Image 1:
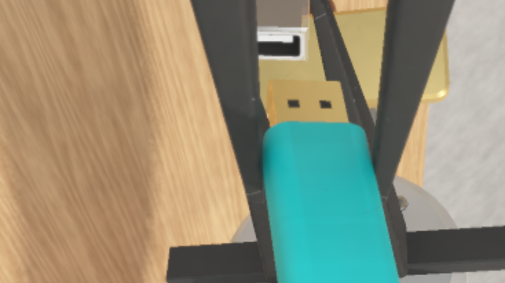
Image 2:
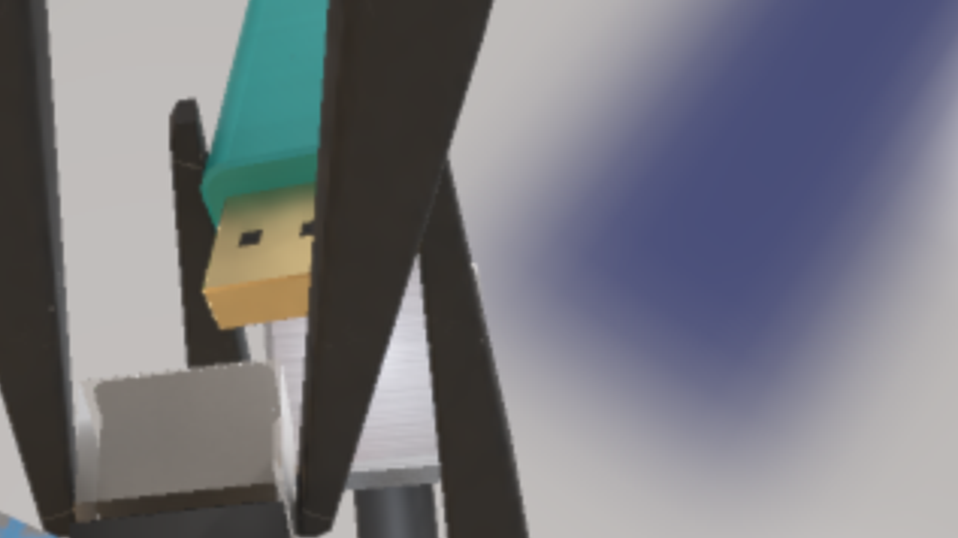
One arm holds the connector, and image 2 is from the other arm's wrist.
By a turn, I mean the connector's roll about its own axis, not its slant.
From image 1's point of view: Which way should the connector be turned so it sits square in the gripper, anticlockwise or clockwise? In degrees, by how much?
Anticlockwise, 10 deg
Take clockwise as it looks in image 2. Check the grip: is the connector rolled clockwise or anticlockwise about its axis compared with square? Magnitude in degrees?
Anticlockwise, 10 deg
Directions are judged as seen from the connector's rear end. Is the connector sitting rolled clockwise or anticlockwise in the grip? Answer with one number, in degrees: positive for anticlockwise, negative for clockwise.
-10
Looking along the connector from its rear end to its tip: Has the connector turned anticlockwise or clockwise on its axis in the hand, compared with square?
Clockwise
